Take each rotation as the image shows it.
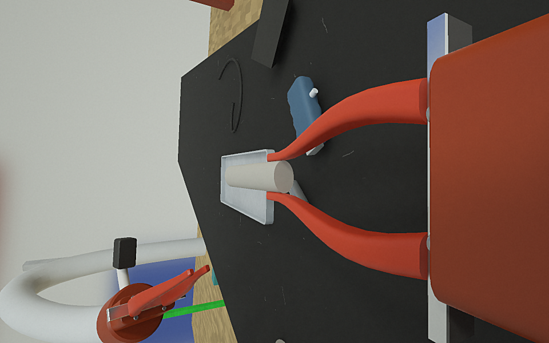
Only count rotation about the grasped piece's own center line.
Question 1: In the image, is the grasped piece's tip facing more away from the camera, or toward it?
away
